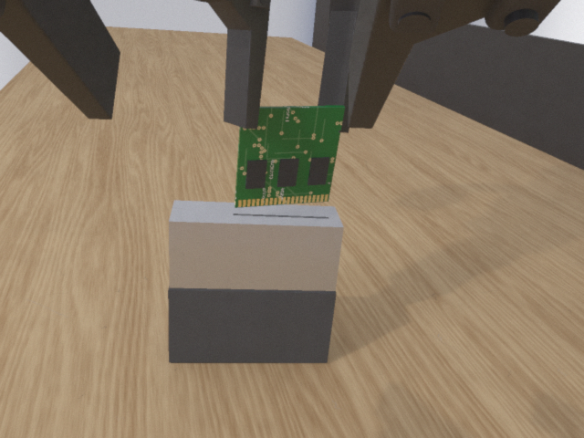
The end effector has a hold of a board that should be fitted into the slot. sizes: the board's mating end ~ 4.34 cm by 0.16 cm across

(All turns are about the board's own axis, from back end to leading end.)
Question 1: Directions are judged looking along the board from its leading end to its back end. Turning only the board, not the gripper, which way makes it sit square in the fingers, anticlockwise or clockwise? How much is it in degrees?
16° clockwise
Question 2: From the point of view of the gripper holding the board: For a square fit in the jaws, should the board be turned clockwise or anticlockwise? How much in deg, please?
16° anticlockwise
